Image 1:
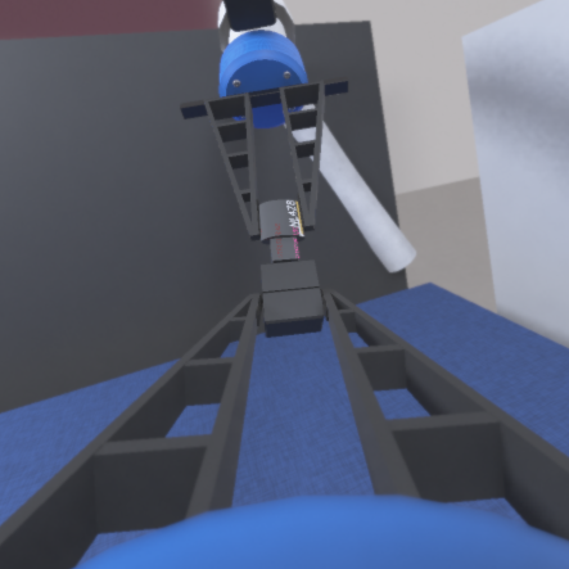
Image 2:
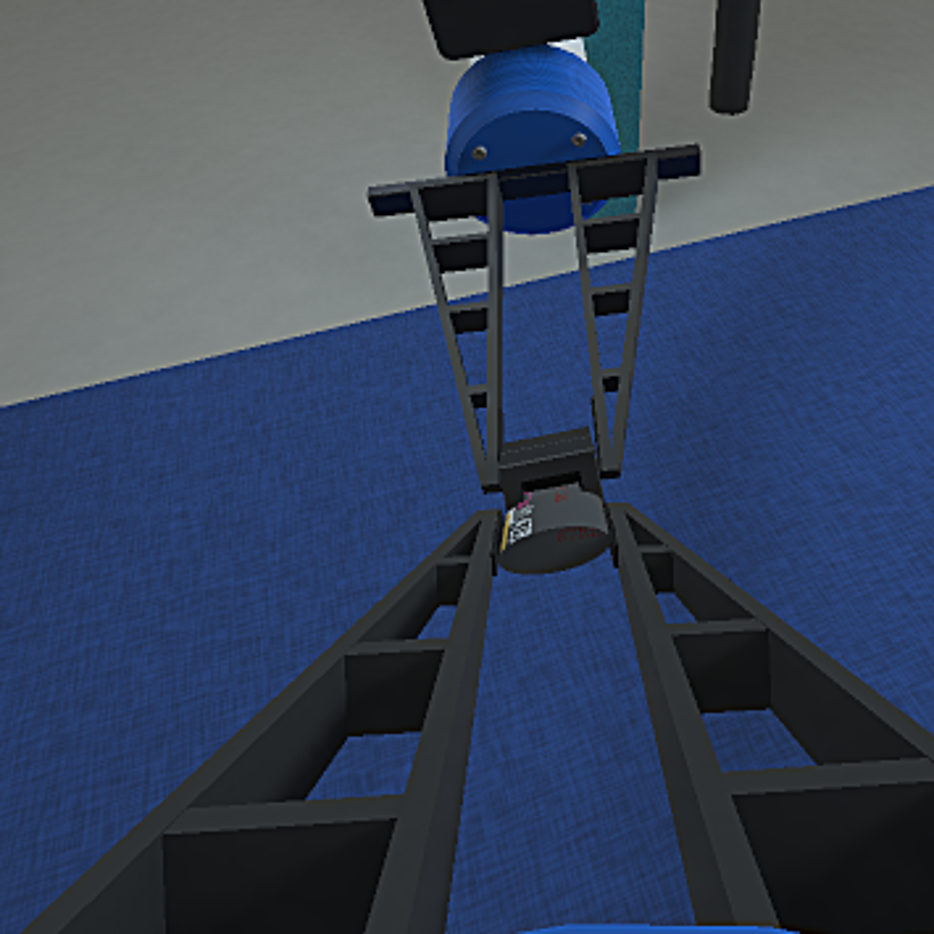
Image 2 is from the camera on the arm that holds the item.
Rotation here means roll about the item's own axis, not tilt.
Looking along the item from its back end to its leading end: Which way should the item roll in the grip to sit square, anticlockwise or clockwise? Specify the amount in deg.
clockwise, 8°
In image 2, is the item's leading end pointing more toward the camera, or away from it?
away
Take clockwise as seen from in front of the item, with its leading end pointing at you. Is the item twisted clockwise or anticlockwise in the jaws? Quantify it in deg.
clockwise, 8°
